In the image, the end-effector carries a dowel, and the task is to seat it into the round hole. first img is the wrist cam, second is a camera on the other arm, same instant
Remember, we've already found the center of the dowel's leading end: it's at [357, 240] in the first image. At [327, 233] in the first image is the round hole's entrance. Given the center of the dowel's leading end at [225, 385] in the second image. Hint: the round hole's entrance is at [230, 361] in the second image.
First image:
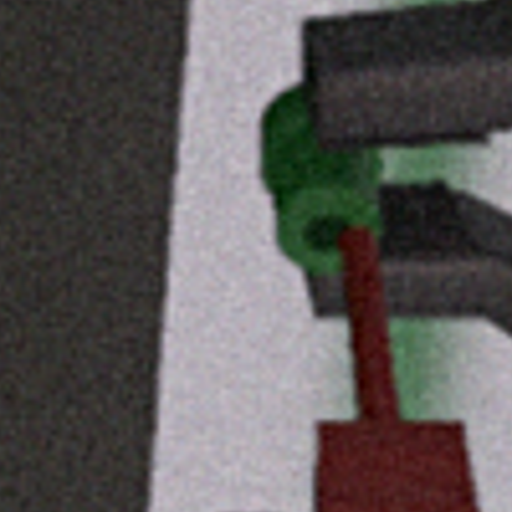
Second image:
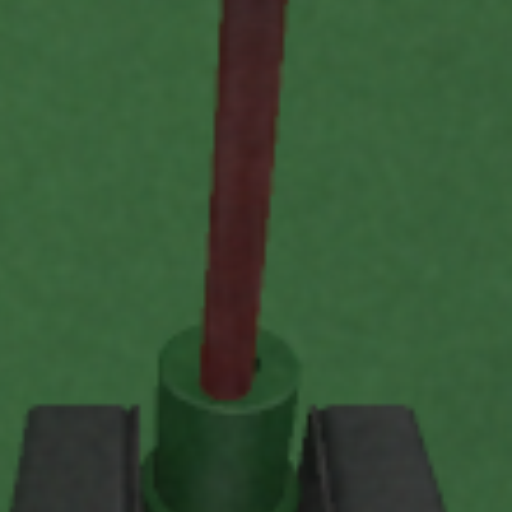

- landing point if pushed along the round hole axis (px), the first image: [357, 238]

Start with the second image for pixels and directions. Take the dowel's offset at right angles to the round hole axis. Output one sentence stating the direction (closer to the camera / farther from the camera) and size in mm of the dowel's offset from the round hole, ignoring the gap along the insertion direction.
The dowel is 3.4 mm closer to the camera.

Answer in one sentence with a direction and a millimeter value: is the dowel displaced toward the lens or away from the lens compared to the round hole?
It is displaced 3.4 mm toward the lens.
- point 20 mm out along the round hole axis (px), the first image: [337, 344]
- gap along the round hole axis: 0.03 cm
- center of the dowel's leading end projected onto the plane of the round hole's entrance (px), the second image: [224, 388]
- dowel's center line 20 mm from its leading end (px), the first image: [371, 351]
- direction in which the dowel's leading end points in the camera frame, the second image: [0.01, 0.71, 0.70]
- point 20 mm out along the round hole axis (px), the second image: [247, 152]
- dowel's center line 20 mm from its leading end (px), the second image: [242, 172]

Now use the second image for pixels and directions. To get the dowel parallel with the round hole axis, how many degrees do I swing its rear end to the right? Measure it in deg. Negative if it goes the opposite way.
0
